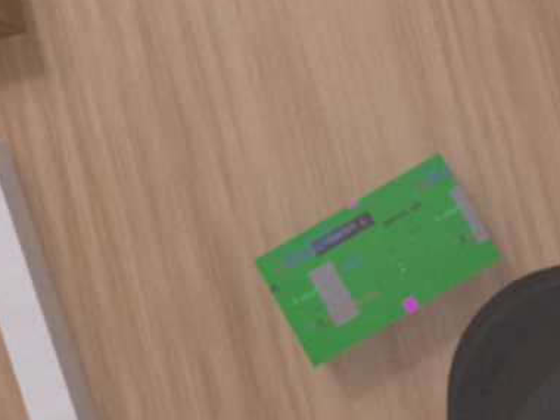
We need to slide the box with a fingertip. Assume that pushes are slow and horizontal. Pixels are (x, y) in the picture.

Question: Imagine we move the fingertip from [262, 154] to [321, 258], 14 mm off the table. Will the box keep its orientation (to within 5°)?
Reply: No

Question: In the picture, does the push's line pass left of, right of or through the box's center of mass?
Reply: Left of it

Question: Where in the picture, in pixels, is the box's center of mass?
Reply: [379, 257]

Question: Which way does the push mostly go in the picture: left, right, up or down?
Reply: down
